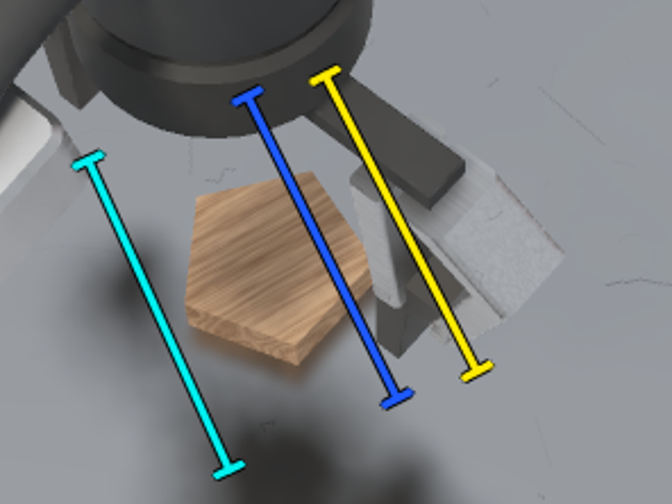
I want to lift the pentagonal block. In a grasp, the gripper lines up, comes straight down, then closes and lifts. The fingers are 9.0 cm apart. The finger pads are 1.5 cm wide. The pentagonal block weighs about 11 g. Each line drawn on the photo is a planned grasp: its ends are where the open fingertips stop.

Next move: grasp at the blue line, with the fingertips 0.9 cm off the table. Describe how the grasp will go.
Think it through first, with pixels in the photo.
Open fingertips: [247, 96] and [397, 398]
Way in: clear.
The fingers overlap it by 0.3 cm from their tips.
Width at the pads: 3.8 cm
Once gripped, the pads press on it about 20° from head-on.
Weight: about 11 g
Center of mass: [273, 265], 1.2 cm horizontally from the middle of where it's gripped
The pads can hold that.
Answer: It's held firmly, and lifts cleanly.
